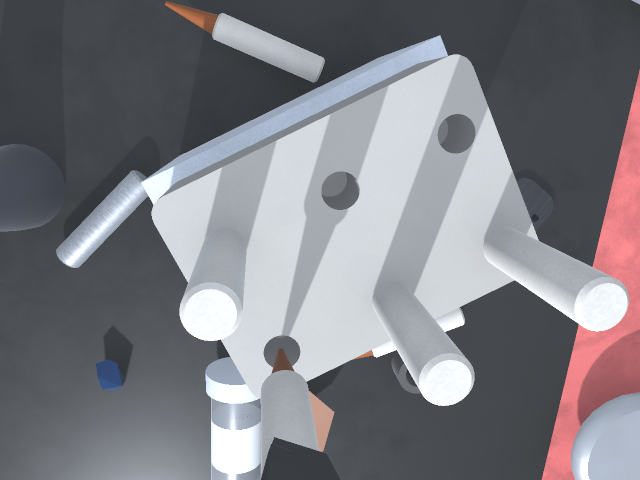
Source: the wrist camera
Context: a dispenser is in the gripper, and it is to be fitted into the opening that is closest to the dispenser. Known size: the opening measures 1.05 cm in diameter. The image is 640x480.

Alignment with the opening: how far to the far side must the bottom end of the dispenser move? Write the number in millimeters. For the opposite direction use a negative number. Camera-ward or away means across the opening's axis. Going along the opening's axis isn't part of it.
0.9
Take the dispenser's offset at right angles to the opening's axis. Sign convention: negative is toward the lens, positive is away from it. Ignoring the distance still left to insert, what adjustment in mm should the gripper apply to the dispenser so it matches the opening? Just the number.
0.9
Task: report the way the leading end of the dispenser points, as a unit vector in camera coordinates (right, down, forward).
[-0.10, -0.23, 0.97]
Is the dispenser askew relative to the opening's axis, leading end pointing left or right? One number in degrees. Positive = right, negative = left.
0.3
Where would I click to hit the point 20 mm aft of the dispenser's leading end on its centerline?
(284, 385)
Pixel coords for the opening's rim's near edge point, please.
(280, 335)
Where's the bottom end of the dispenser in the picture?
(281, 351)
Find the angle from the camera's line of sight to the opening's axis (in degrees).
25.1
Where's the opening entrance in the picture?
(282, 352)
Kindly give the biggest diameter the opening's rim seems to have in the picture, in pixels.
37
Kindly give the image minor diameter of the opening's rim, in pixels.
34
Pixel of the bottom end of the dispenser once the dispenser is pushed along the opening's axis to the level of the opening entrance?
(280, 349)
